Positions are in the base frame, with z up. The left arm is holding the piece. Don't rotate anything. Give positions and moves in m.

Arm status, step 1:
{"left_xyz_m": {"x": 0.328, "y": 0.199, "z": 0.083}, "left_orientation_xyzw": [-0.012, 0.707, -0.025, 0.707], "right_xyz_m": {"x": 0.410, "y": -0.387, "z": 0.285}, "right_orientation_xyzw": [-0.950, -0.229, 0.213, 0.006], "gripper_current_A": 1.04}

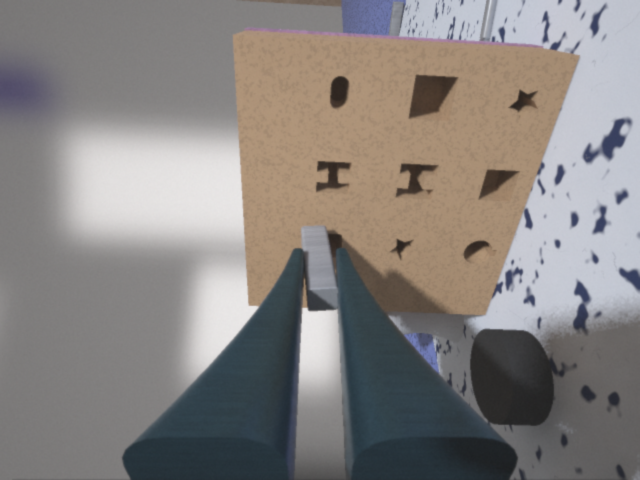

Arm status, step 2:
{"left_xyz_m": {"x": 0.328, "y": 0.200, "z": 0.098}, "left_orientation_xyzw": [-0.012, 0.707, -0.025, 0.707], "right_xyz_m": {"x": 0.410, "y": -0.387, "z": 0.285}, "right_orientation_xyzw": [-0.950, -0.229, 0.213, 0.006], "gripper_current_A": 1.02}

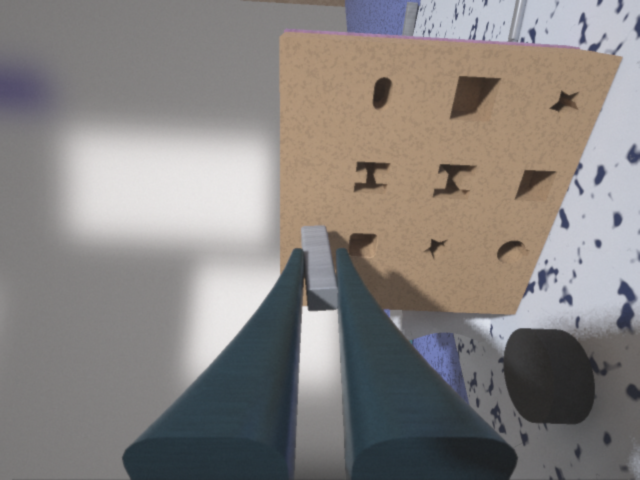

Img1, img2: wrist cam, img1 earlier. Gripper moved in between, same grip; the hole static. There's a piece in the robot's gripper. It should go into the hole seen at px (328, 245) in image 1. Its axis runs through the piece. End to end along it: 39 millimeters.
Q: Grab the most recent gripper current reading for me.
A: 1.02 A

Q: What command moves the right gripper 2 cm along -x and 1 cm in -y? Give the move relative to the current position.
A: {"x": -0.020, "y": -0.010, "z": 0.000}

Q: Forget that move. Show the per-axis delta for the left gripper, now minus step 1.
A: {"x": 0.000, "y": 0.001, "z": 0.015}
